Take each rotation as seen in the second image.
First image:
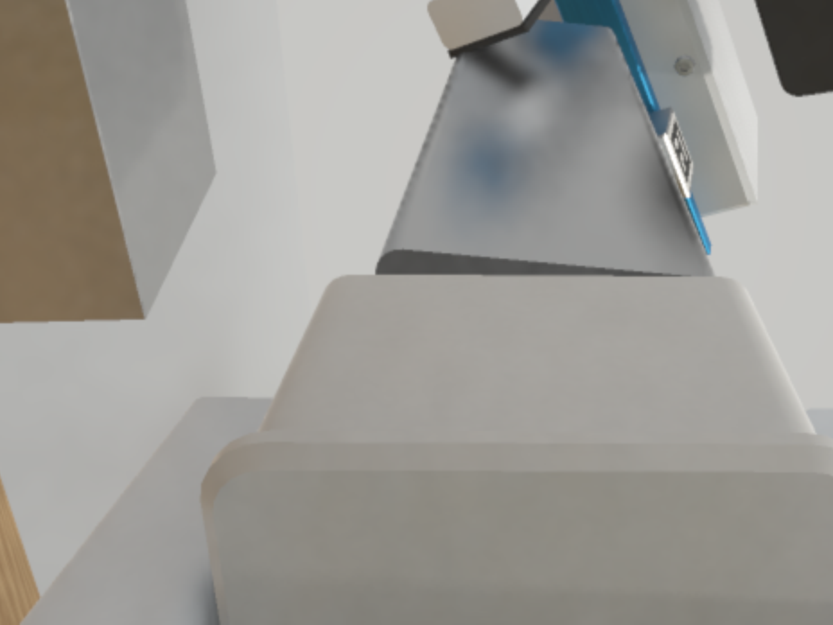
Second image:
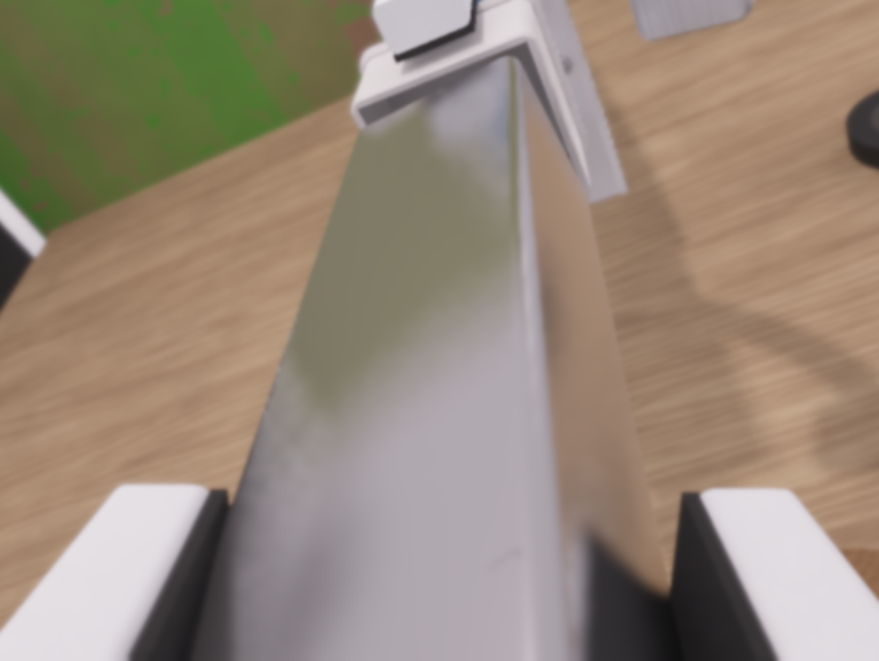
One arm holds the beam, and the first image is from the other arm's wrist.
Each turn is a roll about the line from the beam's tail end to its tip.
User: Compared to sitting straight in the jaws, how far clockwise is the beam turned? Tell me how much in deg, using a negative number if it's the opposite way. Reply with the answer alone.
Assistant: -29
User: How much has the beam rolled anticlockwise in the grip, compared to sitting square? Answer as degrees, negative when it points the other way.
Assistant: 29
